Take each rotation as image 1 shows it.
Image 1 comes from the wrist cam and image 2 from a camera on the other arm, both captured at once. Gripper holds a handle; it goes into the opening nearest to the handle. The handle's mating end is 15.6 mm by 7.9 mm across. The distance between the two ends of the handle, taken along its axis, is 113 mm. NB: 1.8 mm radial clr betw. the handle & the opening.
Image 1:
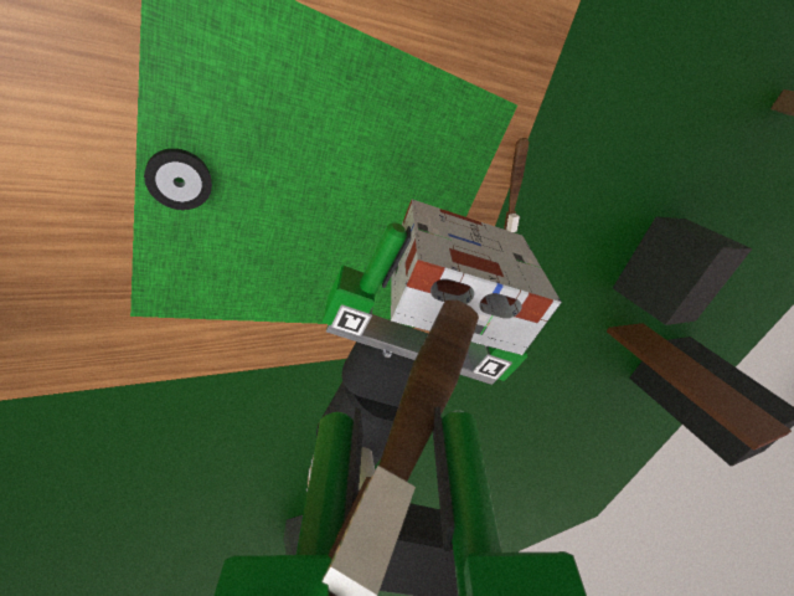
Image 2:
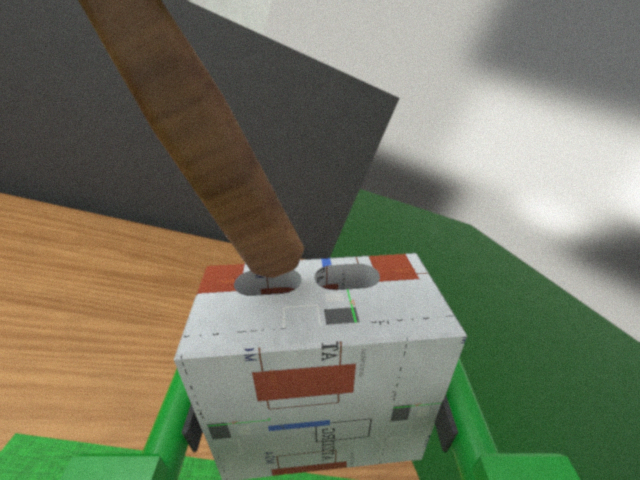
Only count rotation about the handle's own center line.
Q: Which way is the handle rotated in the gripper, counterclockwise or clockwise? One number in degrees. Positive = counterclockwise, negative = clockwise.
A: -20
